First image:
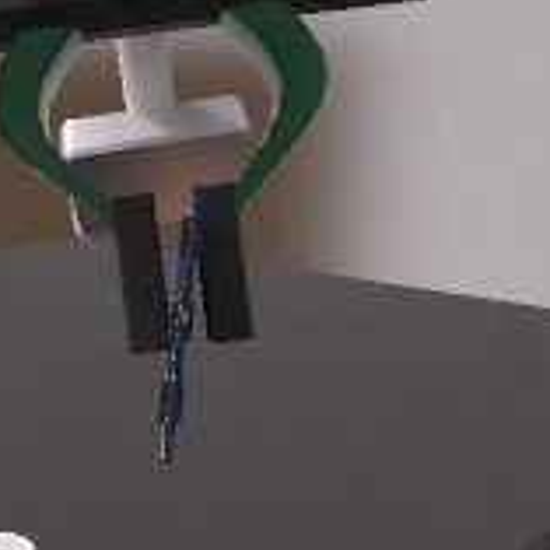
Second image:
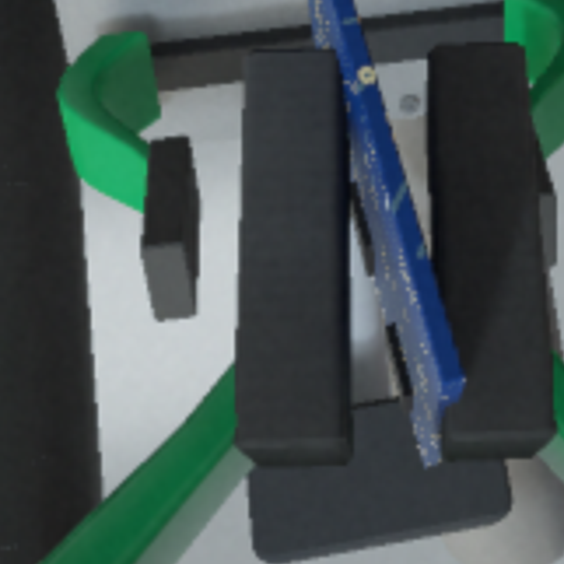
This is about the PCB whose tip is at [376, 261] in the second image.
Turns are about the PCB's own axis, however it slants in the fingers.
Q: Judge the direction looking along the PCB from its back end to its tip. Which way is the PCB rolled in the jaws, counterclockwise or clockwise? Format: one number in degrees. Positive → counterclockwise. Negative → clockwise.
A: 15
